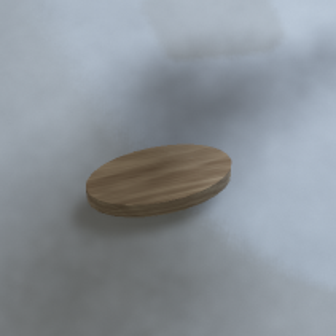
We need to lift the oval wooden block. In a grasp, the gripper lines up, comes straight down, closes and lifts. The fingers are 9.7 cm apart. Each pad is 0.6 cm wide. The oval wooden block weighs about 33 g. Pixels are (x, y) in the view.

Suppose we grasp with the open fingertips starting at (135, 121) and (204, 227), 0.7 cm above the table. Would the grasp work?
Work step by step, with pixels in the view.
Way in: clear.
The fingers overlap it by 0.9 cm from their tips.
Width at the pads: 4.4 cm
Once gripped, the pads press on it about 10° from head-on.
Weight: about 33 g
Center of mass: (159, 180), 0.9 cm horizontally from the middle of where it's gripped
The pads can hold that.
Answer: Yes.
